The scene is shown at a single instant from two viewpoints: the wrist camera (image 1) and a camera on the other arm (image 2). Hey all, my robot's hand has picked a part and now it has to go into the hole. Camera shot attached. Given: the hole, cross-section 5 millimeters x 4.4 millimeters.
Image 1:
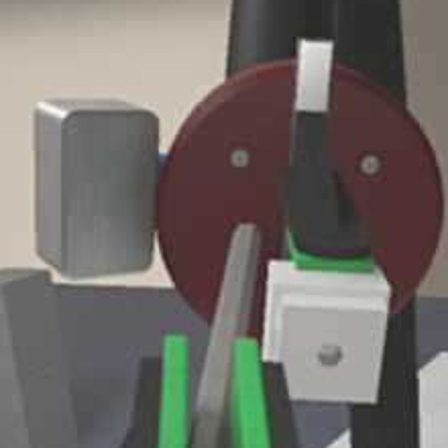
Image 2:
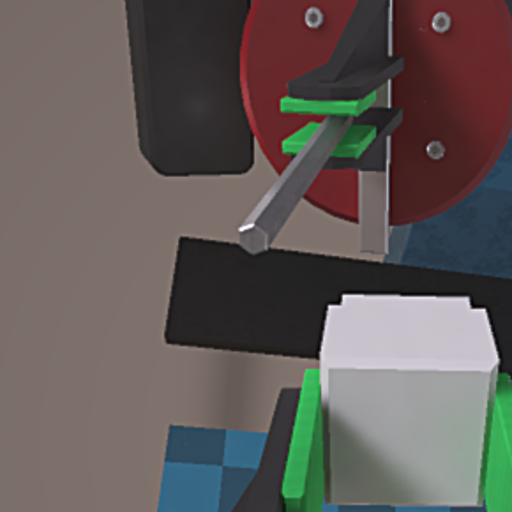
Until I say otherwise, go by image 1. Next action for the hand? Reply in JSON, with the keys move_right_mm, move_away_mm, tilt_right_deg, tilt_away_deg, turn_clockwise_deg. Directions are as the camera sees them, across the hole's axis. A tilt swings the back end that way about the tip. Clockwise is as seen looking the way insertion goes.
{"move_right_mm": 10.3, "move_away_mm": 25.2, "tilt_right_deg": 6, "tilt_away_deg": -6, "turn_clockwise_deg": 6}
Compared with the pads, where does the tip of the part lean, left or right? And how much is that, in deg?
Right, 6.6°
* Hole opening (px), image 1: (330, 355)
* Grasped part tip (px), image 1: (247, 235)
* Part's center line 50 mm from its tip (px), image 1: (218, 388)
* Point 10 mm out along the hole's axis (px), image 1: (335, 376)
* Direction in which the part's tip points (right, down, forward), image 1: [0.09, -0.54, 0.84]
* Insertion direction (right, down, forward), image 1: [0.01, -0.42, 0.91]
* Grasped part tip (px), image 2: (252, 240)
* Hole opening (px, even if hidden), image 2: (403, 355)
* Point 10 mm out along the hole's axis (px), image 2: (402, 327)
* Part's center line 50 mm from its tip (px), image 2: (324, 140)
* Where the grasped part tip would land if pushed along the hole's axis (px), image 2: (250, 244)
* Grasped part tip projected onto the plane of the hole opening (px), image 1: (247, 232)
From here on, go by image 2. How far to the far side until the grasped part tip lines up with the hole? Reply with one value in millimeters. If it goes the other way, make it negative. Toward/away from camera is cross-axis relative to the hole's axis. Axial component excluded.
12.3
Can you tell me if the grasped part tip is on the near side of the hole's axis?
Yes
